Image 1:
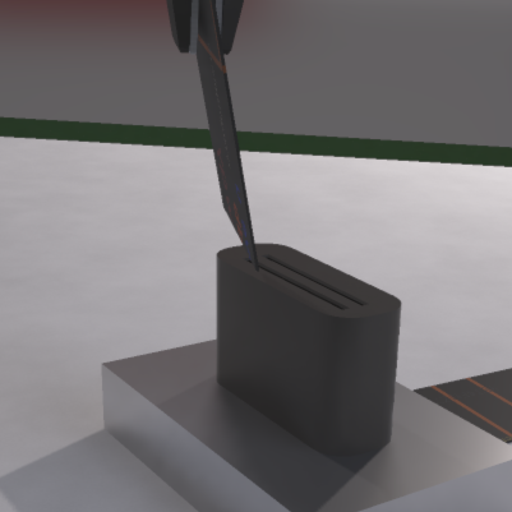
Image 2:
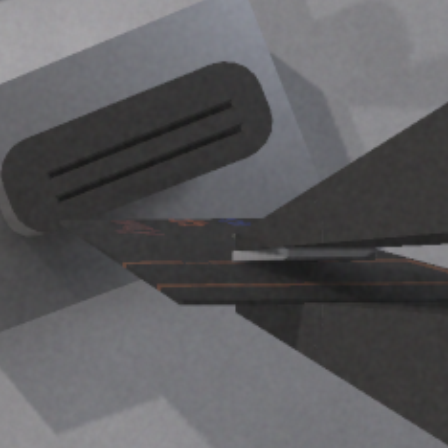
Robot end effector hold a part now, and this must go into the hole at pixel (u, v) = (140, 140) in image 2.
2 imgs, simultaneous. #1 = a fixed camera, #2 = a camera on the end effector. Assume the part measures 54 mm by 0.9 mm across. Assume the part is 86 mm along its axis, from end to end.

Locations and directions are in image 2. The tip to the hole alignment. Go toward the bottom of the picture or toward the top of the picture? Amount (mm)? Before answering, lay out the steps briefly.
Tip at (160, 220), hole at (140, 140)
Gap along the axis ≈ 14.9 mm
Pushed straight in, it lands at (146, 223)
Its miss has a component of 83.0 px toward the bottom of the picture
Scale that way ≈ 3.48 px/mm
Offset = 83.0 / 3.48 = 23.9 mm
Final answer: Up, 23.9 mm
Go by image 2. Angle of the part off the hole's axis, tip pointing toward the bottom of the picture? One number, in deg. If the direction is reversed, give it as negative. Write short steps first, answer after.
Tip at (160, 220)
50 mm back along its center line: (249, 255)
If it were straight, that would be at (230, 208)
The difference has a component of 47.5 px toward the bottom of the picture
At about 5.09 px/mm, that's 47.5 / 5.09 = 9.3 mm
Its back end leans asin(9.3 / 50) = 11° that way, so its tip points toward the top of the picture
Final answer: -11
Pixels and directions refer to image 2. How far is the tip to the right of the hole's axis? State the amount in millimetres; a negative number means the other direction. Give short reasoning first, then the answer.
Tip at (160, 220), hole at (140, 140)
Gap along the axis ≈ 14.9 mm
Pushed straight in, it lands at (146, 223)
Its miss has a component of 6.7 px to the right
Scale that way ≈ 3.57 px/mm
Offset = 6.7 / 3.57 = 1.9 mm
Final answer: 1.9
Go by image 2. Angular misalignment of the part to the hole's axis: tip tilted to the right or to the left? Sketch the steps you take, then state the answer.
Tip at (160, 220)
50 mm back along its center line: (249, 255)
If it were straight, that would be at (230, 208)
The difference has a component of 21.7 px to the right
At about 5.29 px/mm, that's 21.7 / 5.29 = 4.1 mm
Its back end leans asin(4.1 / 50) = 5° that way, so its tip points to the left
Final answer: Left
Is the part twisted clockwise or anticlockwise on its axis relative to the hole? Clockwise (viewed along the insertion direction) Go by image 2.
Clockwise
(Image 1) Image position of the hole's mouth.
(312, 278)
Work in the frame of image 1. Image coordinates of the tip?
(240, 237)
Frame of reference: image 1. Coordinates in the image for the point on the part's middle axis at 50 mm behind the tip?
(212, 75)
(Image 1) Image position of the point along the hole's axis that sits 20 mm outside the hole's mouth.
(314, 217)
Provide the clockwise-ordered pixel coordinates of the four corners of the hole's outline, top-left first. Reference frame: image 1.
(265, 256), (269, 255), (364, 302), (360, 303)
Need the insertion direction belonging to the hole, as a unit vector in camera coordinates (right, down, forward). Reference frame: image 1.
[-0.05, 0.91, 0.41]
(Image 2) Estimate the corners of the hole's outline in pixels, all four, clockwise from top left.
(52, 172), (228, 102), (230, 107), (54, 177)
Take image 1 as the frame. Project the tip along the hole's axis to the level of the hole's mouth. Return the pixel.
(239, 283)
